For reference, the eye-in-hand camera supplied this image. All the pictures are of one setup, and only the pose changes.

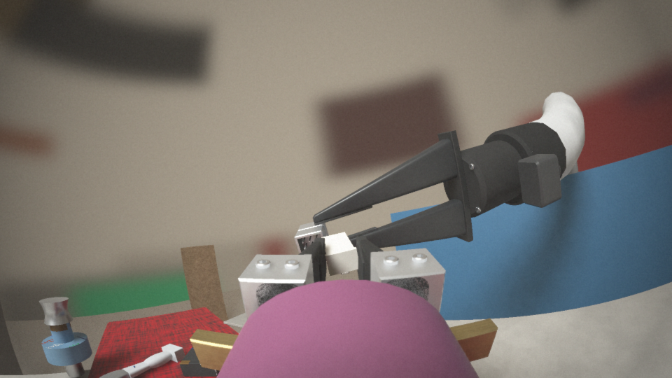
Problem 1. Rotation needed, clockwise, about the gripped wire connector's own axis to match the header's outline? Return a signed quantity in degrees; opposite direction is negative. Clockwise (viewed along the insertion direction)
-4
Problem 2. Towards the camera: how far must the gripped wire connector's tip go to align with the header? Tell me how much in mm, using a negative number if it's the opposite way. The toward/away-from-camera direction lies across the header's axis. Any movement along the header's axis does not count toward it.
-5.0
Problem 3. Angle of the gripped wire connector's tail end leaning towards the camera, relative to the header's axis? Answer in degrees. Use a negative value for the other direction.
1
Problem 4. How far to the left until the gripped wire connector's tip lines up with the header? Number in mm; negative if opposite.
14.0
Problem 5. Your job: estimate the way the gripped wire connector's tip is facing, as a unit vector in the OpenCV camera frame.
[-0.14, -0.14, 0.98]

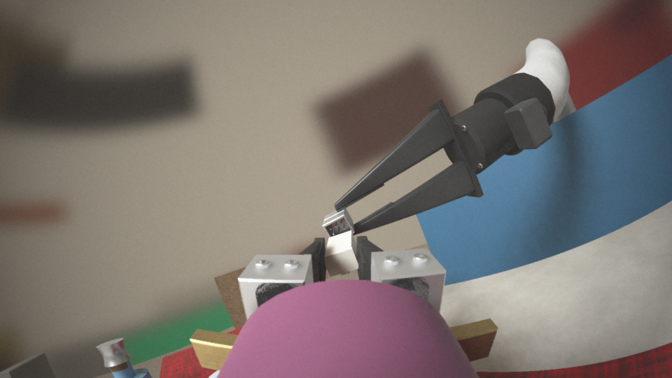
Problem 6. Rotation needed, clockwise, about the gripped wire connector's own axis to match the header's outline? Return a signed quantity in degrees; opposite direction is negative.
-8
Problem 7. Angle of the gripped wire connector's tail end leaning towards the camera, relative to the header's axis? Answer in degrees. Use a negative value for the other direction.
-1
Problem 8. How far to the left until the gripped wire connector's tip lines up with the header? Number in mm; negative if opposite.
3.4
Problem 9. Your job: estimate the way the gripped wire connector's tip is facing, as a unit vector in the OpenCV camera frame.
[0.07, -0.17, 0.98]
